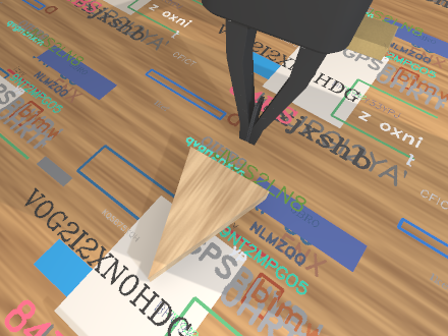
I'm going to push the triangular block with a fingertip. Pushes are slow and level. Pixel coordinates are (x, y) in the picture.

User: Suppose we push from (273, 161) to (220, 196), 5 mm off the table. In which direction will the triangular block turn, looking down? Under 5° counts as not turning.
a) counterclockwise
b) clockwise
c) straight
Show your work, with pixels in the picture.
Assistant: In the picture, it goes mostly left.
The center of mass is at (204, 204).
The push's line passes through the center of mass.
Pushing left, through the center of mass, slides it with almost no turn.
Answer: c
